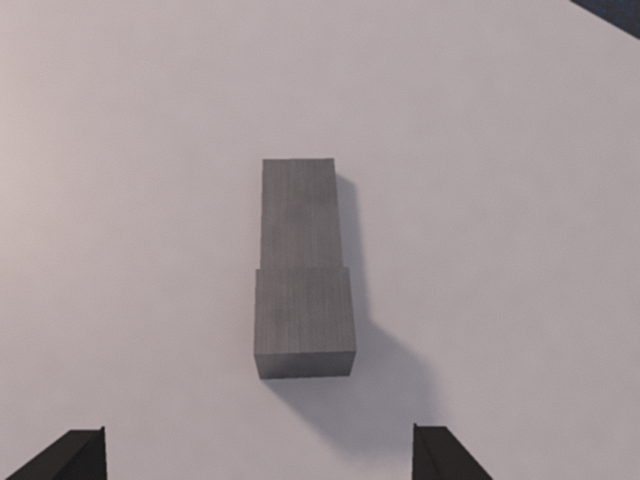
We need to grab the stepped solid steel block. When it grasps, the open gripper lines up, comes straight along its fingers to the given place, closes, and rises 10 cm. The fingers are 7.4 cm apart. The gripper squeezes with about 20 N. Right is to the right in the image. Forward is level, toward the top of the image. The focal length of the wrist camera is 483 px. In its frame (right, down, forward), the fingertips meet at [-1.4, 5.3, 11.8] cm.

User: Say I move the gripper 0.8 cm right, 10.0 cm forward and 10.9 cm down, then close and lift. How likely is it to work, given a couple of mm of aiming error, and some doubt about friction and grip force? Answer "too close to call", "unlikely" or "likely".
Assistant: likely
